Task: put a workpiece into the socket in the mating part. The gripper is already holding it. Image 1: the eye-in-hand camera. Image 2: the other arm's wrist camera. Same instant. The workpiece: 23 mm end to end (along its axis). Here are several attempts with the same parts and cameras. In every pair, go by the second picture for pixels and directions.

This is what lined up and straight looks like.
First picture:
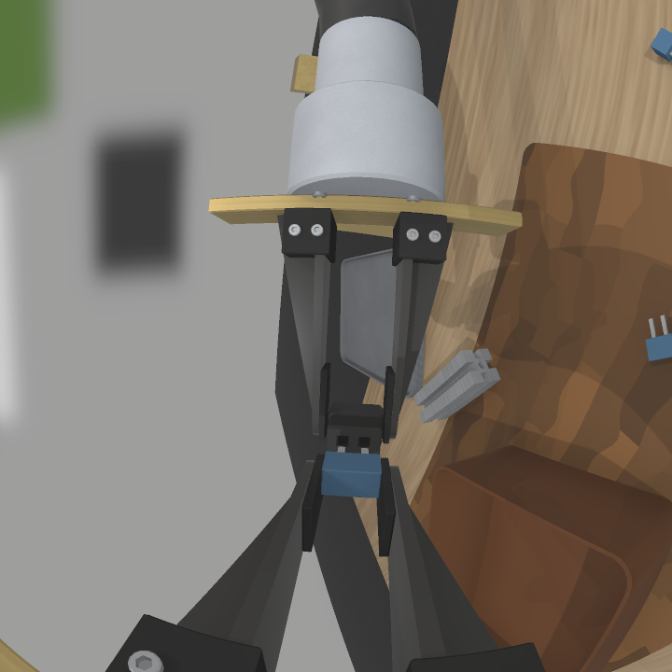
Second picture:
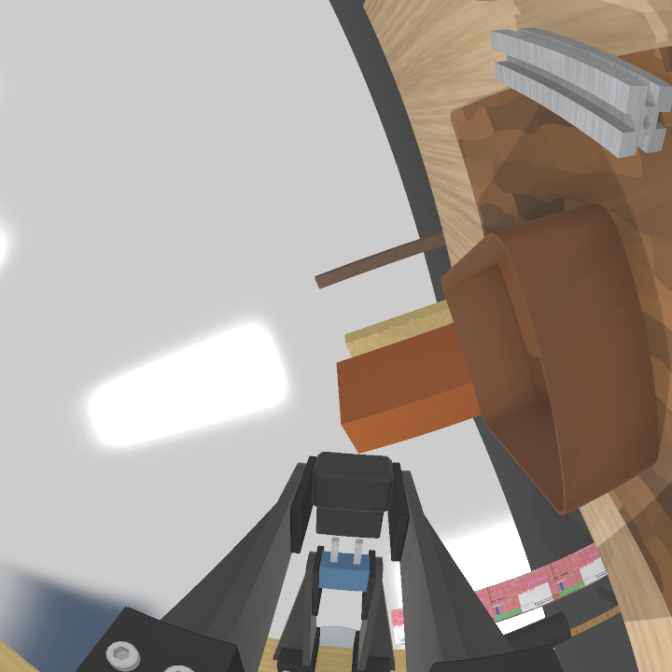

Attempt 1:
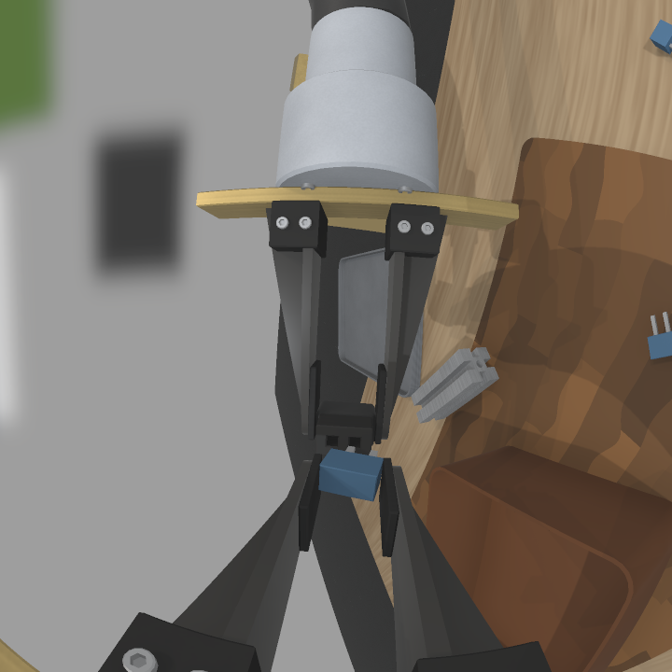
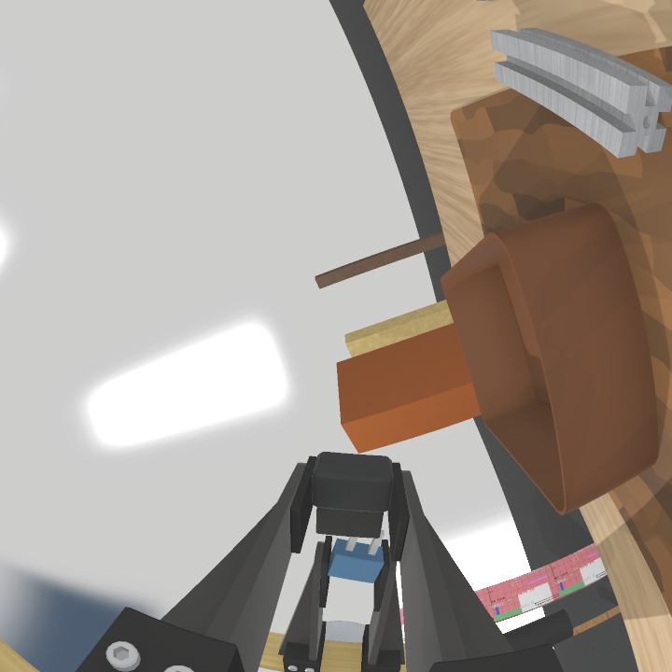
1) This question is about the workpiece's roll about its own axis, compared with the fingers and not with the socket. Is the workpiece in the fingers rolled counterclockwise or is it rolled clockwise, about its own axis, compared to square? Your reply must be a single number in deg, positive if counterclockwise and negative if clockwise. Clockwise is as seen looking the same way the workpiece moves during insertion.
-2
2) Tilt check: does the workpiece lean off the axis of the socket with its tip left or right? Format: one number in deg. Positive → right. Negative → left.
+12
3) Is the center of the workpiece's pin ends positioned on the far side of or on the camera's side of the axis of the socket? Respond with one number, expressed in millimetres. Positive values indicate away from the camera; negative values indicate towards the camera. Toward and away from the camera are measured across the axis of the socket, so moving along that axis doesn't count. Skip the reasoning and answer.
+2
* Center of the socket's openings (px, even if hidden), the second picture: (348, 525)

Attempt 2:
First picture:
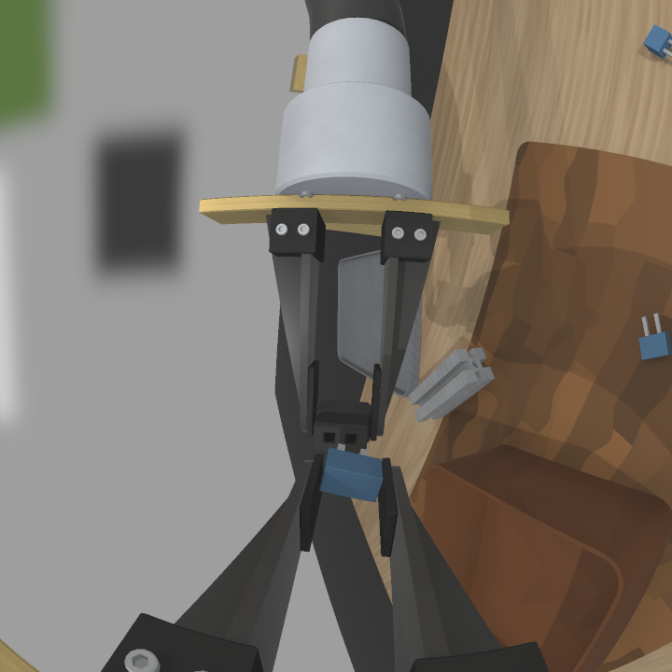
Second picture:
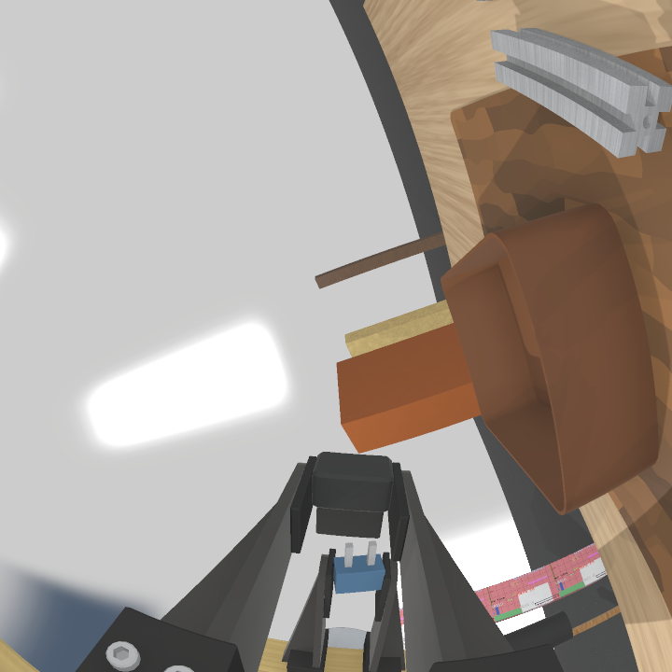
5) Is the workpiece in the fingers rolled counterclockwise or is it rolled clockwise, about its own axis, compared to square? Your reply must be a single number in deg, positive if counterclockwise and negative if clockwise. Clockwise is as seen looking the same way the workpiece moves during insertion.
-11
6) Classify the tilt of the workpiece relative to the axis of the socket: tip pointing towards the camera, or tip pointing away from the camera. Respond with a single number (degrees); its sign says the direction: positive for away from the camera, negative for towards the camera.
-2
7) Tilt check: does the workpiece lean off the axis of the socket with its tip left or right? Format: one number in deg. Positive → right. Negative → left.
-1
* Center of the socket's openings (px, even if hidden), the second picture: (348, 525)

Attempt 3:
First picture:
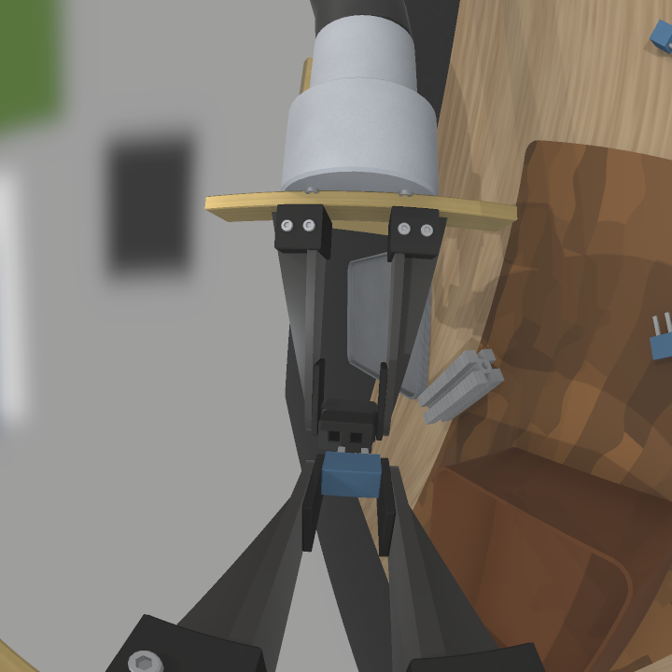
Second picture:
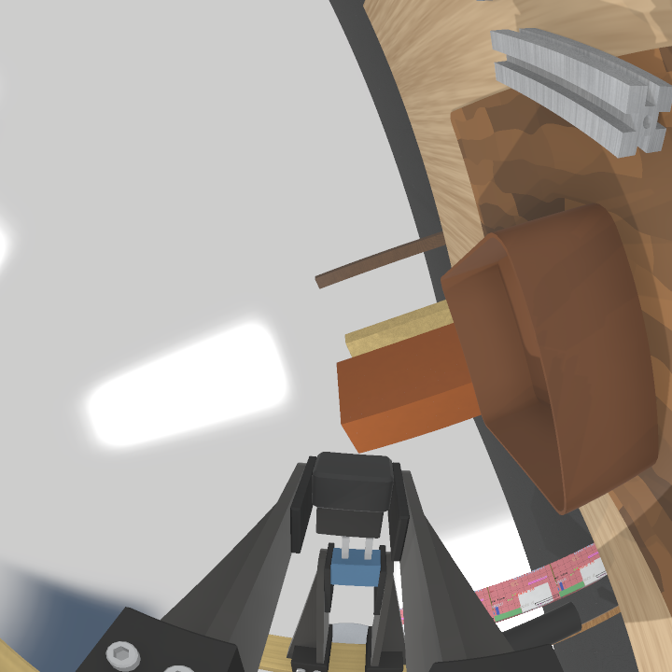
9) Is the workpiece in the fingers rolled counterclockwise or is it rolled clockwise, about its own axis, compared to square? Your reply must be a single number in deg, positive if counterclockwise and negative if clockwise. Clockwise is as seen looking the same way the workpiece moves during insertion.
0
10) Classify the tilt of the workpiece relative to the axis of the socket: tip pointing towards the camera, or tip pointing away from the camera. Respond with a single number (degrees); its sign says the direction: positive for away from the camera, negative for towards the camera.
-1
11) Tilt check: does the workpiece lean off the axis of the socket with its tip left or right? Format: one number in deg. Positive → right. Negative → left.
-2
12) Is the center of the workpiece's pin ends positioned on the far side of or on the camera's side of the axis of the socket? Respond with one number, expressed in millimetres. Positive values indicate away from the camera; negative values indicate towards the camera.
+2
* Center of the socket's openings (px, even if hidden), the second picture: (348, 525)

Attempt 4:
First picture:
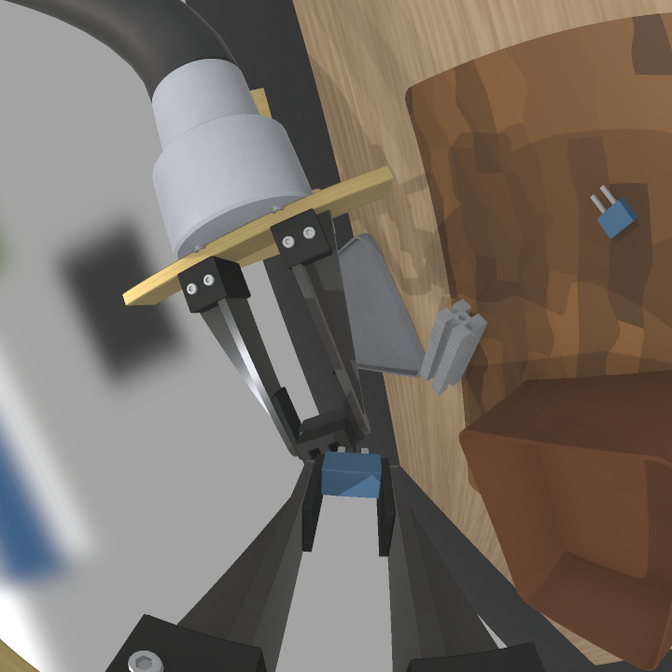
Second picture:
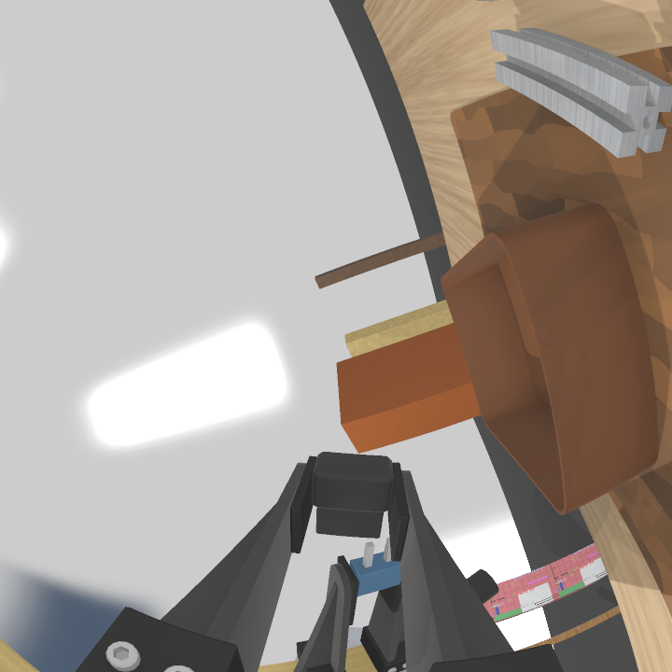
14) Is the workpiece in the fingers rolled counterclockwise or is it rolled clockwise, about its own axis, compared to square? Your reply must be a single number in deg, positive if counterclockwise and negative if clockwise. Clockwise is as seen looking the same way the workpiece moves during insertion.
0
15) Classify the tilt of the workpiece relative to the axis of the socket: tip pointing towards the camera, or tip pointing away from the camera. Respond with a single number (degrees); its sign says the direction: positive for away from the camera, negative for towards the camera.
0
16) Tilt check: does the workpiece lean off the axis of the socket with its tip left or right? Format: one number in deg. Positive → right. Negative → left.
0
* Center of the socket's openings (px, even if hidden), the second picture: (348, 525)

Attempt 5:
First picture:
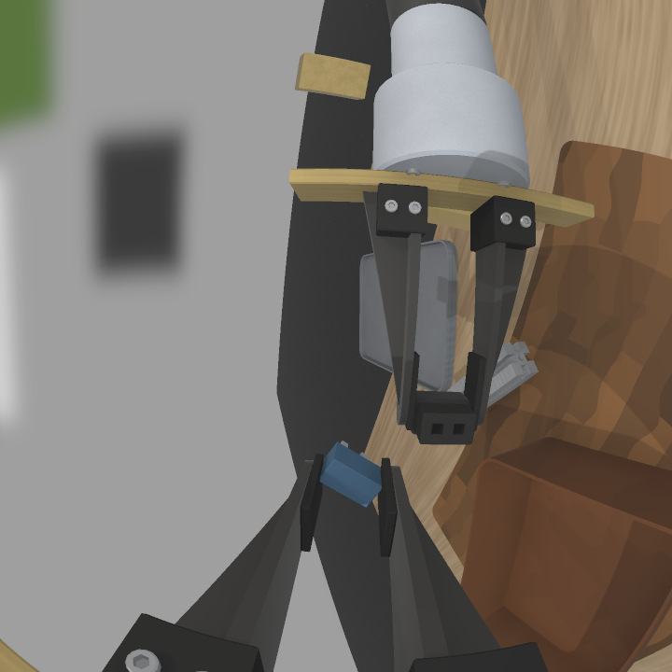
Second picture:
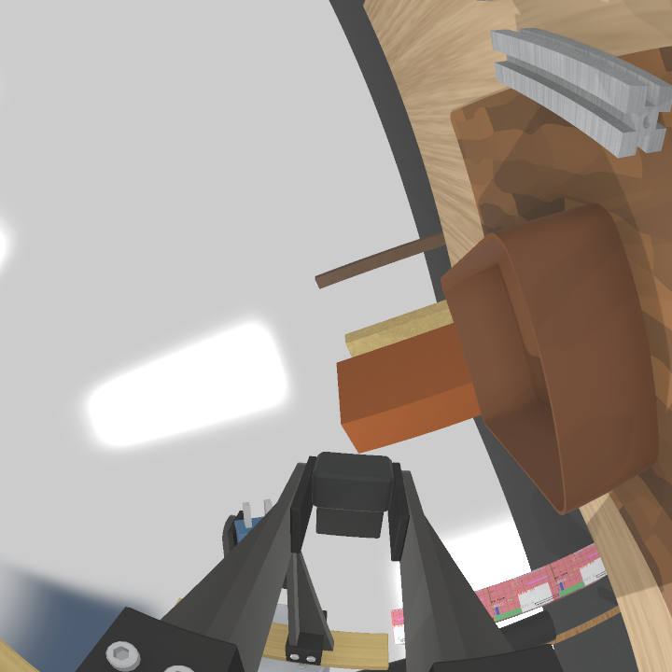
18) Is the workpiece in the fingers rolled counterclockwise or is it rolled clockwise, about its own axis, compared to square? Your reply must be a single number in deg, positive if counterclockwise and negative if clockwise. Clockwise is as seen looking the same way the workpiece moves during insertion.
-30
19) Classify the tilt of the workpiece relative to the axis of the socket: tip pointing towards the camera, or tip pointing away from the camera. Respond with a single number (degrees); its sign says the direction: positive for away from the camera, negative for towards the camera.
0
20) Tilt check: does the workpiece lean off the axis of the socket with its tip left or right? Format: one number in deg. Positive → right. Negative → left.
0
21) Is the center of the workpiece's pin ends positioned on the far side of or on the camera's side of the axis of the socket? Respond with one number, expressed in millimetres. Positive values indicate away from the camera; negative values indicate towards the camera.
+14
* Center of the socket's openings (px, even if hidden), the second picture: (348, 525)
